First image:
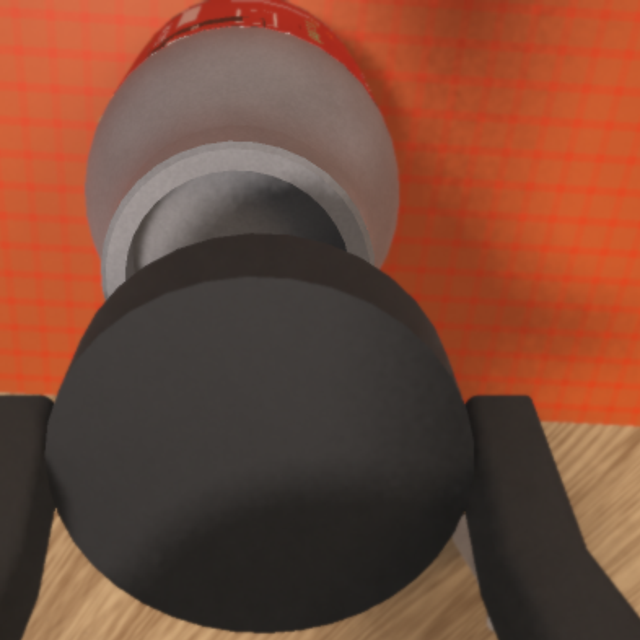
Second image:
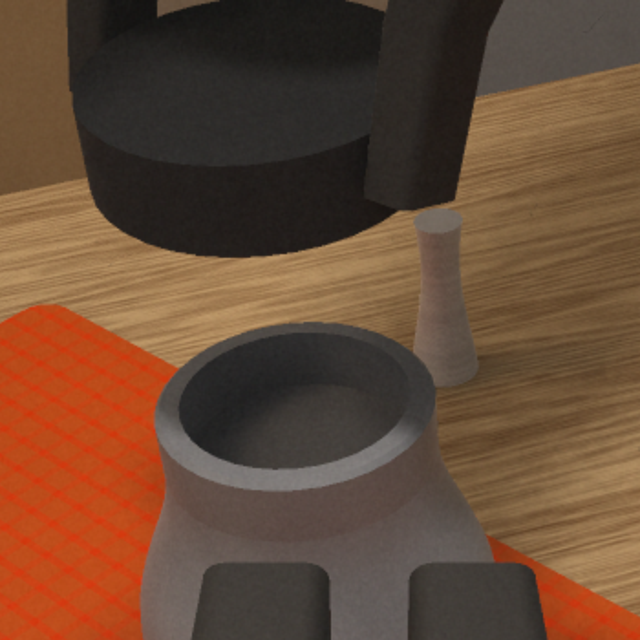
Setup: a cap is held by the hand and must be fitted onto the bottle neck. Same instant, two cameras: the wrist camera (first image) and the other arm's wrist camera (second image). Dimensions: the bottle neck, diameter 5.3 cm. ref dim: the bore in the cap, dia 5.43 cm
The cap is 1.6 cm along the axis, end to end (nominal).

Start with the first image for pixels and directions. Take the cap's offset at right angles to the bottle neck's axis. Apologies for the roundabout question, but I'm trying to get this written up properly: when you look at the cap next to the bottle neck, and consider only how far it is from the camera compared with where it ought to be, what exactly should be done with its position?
Move it closer to the camera
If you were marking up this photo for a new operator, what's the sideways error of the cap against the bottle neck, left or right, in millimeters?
Right, 4.4 mm
